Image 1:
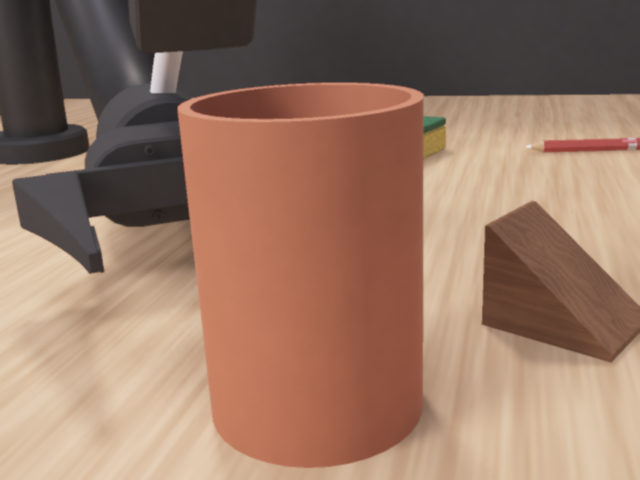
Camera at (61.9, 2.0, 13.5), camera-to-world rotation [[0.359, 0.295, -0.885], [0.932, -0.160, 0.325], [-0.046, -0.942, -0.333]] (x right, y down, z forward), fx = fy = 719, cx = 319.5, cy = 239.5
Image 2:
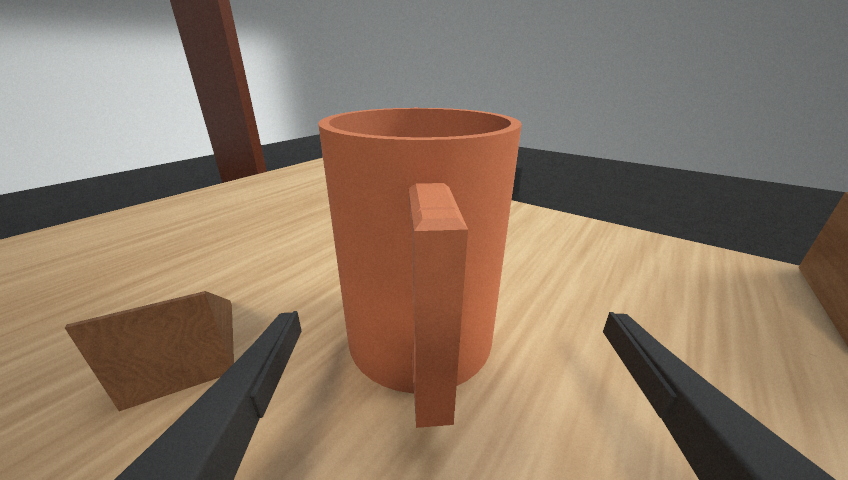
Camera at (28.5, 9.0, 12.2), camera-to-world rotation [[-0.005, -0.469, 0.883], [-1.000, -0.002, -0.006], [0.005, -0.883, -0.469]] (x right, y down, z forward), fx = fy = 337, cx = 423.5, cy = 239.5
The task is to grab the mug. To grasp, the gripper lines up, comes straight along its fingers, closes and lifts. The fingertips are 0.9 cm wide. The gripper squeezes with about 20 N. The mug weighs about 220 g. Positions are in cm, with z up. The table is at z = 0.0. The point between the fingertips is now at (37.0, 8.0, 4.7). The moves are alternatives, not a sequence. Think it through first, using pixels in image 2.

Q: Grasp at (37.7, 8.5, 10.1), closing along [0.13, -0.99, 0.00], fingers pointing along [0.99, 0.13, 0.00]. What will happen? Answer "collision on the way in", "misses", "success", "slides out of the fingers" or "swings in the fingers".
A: Open fingertips: (247, 157) and (612, 147)
Their height above the table: 10.1 cm
Way in: clear.
Between the pads: nothing. They close 0.3 cm short of it.
Answer: misses

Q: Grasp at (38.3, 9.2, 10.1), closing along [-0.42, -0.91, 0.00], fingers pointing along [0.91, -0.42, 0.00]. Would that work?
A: Open fingertips: (283, 131) and (609, 166)
Their height above the table: 10.1 cm
Way in: clear.
The fingers overlap it by 0.6 cm from their tips.
They only catch its edge, so the first finger pushes it aside.
Answer: No

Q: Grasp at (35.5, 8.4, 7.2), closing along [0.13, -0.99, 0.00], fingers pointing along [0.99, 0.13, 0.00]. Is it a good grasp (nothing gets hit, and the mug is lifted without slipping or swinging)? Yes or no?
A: Open fingertips: (237, 302) and (628, 272)
Their height above the table: 7.2 cm
Way in: clear.
The fingers overlap it by 0.3 cm from their tips.
Width at the pads: 1.1 cm
Once gripped, the pads press on it head-on.
Weight: about 220 g
Center of mass: (421, 262)
The pads can hold that.
Answer: Yes

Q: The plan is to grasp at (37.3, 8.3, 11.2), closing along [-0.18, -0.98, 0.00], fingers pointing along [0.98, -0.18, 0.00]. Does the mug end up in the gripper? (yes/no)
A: Open fingertips: (265, 106) and (673, 117)
Their height above the table: 11.2 cm
Way in: clear.
Between the pads: nothing. They close 1.6 cm to the side of it.
Answer: no

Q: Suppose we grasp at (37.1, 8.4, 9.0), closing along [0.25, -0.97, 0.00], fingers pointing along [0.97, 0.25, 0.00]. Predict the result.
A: Open fingertips: (244, 214) and (603, 182)
Their height above the table: 9.0 cm
Way in: clear.
The fingers overlap it by 1.9 cm from their tips.
Width at the pads: 1.3 cm
Once gripped, the pads press on it head-on.
Weight: about 220 g
Center of mass: (421, 262)
The pads can hold that.
Answer: It's held firmly, and lifts cleanly.

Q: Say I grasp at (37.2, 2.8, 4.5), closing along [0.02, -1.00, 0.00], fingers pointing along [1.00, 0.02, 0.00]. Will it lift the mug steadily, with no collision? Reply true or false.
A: Open fingertips: (458, 324) and (750, 320)
Their height above the table: 4.5 cm
Way in: a finger hits the mug at (450, 377).
Answer: false

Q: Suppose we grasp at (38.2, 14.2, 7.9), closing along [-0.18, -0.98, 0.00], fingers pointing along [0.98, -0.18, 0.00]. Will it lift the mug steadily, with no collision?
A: Open fingertips: (124, 206) and (414, 230)
Their height above the table: 7.9 cm
Way in: a finger hits the mug at (415, 285).
Answer: No.

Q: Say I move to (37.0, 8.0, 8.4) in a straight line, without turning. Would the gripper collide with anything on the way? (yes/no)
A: Path of the gripper's tip: (452, 321) to (458, 218)
Height above the table: 4.7 cm to 8.4 cm
Nothing is in the way.
Answer: no
